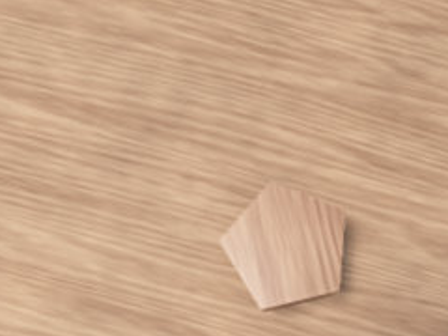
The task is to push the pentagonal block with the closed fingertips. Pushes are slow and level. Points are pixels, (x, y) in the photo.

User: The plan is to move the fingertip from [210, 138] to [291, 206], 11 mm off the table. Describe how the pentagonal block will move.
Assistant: It slides, and turns clockwise by about 30° (seen from above).
